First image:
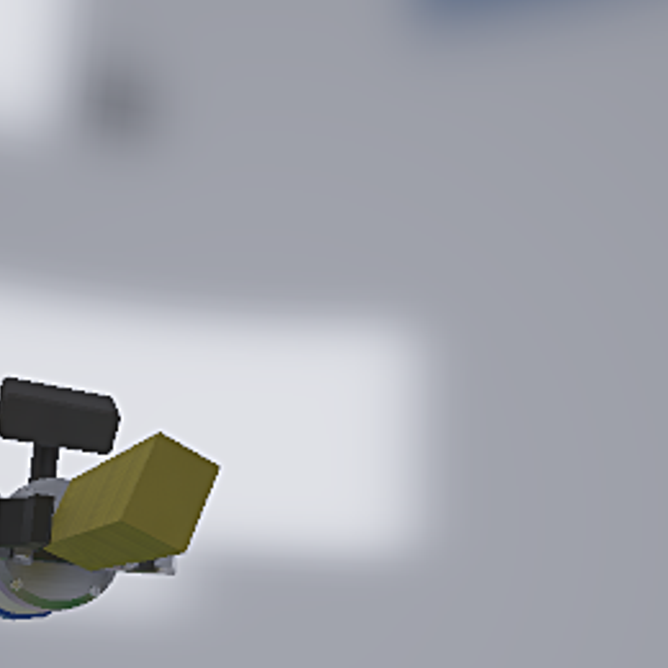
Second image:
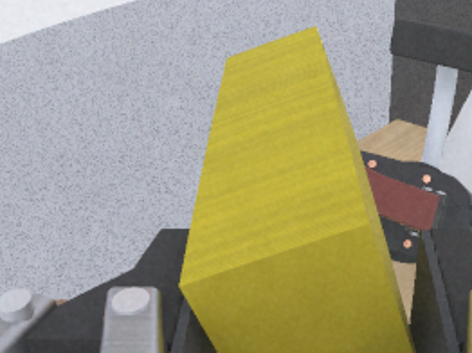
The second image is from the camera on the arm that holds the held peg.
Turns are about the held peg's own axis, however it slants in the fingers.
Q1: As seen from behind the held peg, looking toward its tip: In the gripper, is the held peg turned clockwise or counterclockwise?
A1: Counterclockwise
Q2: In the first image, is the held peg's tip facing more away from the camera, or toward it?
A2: Toward
